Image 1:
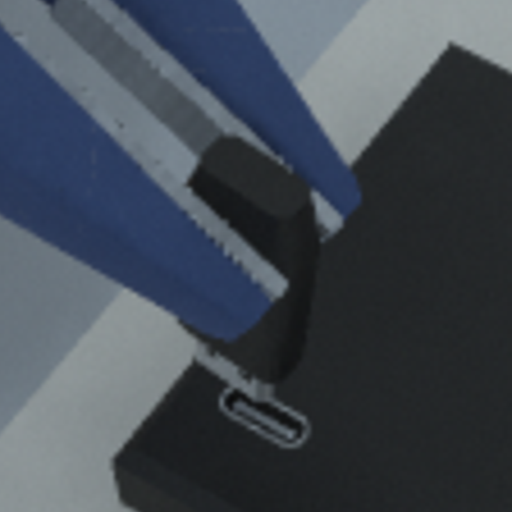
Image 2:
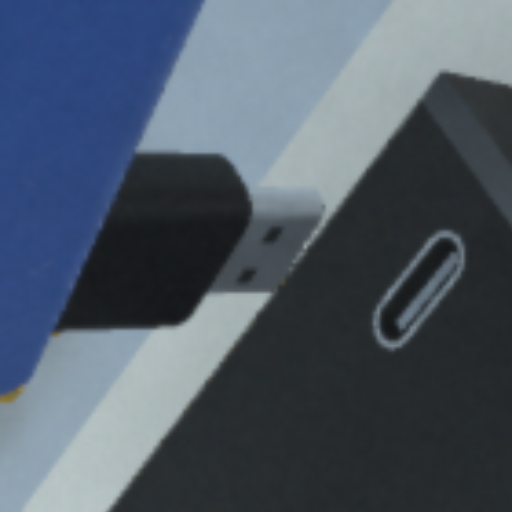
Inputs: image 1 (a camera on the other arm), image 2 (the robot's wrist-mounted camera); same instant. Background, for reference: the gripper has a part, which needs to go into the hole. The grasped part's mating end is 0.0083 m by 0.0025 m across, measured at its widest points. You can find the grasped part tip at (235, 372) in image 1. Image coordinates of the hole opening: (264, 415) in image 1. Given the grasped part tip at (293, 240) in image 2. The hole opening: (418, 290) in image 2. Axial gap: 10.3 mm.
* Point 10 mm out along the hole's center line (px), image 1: (257, 359)
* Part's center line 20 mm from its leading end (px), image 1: (246, 260)
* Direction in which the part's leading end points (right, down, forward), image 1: [-0.13, 0.52, 0.84]
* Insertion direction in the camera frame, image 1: [-0.01, 0.57, 0.82]
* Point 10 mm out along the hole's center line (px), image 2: (306, 276)
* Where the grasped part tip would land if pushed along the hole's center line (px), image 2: (408, 256)
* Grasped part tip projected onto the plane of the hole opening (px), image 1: (243, 429)
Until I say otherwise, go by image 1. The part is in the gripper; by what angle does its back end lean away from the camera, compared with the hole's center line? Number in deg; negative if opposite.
-4
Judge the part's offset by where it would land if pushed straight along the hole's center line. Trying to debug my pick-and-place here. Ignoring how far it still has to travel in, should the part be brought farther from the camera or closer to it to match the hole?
Farther
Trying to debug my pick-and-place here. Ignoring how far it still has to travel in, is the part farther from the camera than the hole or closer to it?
Closer
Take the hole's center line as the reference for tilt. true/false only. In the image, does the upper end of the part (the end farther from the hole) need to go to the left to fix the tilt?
true
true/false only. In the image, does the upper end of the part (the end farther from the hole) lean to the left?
false
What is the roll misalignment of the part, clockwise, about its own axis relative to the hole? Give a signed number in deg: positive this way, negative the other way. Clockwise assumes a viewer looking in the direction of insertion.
+2
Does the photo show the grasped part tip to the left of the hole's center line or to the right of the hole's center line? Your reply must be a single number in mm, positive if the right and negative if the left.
-2.1
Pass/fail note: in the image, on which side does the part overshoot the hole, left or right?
Left
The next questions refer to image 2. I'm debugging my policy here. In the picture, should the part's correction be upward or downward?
Downward
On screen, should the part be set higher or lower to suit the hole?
lower
